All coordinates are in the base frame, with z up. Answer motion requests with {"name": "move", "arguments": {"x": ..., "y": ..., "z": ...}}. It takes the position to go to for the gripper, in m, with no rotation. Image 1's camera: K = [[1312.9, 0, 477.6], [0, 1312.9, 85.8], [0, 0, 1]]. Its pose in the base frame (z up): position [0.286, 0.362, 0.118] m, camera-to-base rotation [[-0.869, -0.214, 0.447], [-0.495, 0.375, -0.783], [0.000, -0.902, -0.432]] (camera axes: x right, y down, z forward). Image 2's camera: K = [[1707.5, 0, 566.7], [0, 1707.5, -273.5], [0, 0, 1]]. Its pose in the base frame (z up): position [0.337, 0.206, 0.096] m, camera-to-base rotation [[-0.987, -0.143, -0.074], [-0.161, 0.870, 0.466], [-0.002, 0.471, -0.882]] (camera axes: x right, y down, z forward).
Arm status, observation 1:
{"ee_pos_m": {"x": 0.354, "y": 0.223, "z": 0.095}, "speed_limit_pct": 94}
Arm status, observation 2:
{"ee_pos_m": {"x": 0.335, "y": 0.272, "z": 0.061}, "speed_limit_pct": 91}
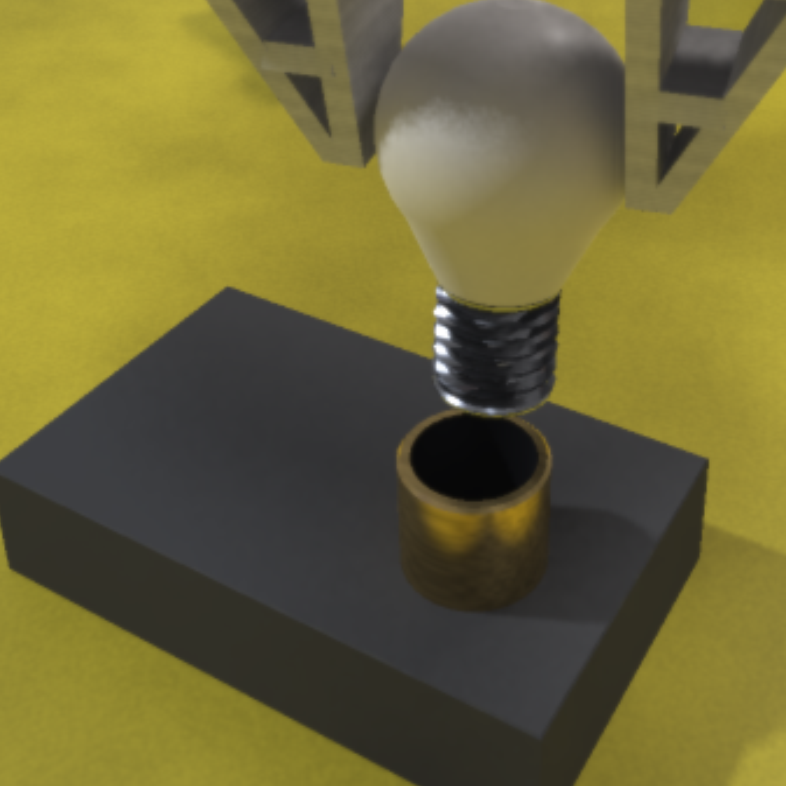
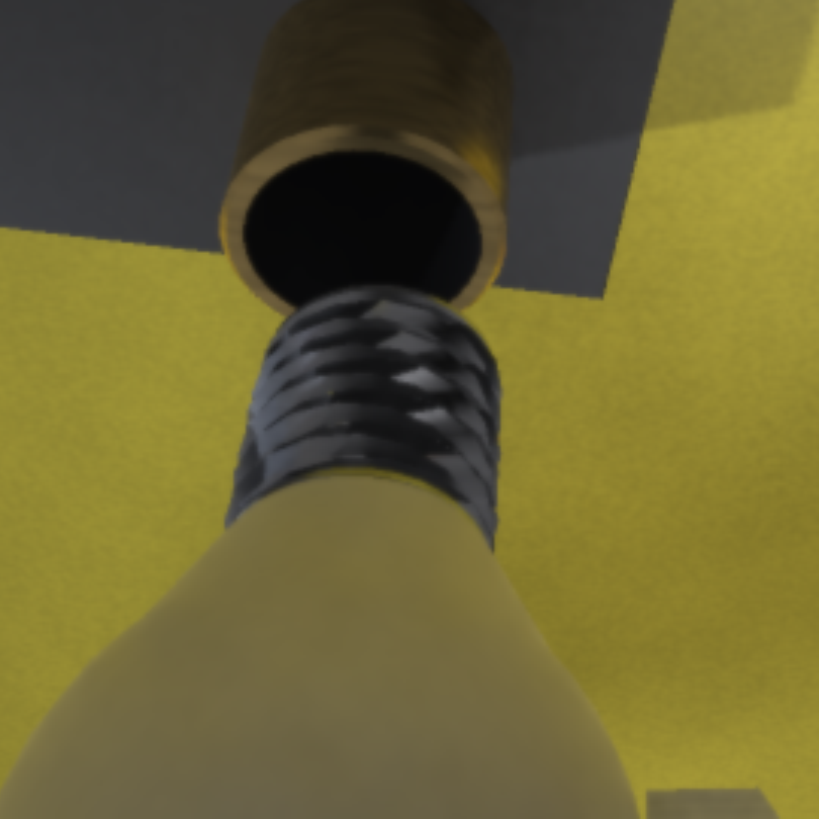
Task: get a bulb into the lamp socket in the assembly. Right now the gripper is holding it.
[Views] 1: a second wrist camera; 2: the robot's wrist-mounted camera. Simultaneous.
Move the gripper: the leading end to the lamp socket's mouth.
{"name": "move", "arguments": {"x": 0.337, "y": 0.273, "z": 0.052}}

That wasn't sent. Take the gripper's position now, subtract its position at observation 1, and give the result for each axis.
{"x": -0.019, "y": 0.049, "z": -0.034}

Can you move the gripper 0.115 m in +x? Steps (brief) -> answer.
Now at {"x": 0.335, "y": 0.272, "z": 0.061}
Move by {"x": 0.115, "y": 0.000, "z": 0.000}
x: 0.335 + 0.115 = 0.450
y: 0.272 + 0.000 = 0.272
z: 0.061 + 0.000 = 0.061
=> {"name": "move", "arguments": {"x": 0.450, "y": 0.272, "z": 0.061}}
